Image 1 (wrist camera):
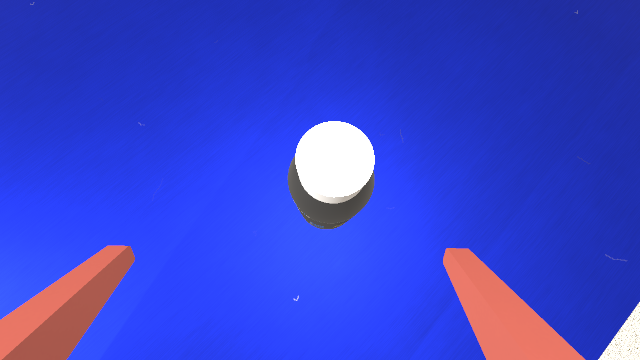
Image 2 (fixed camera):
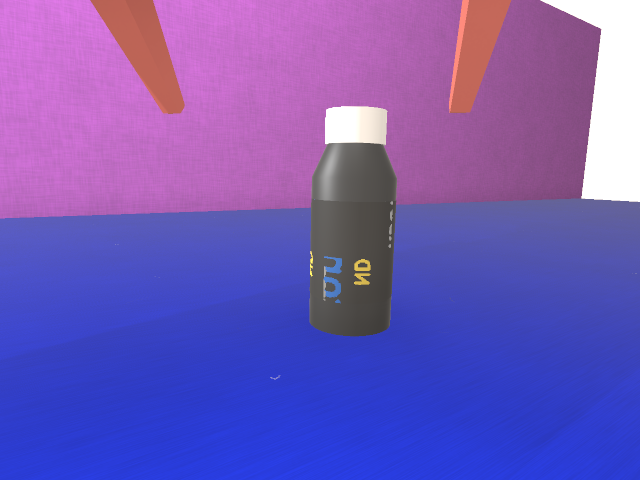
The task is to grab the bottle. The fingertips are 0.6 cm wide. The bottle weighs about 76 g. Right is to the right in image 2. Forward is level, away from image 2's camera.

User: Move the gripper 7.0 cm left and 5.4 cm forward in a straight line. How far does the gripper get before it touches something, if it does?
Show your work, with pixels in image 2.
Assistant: Path of the gripper's tip: (308, 109) to (176, 122)
Height above the table: 9.6 cm to 9.6 cm
After 3.7 cm, a finger hits the bottle at (363, 109).
Answer: About 3.7 cm
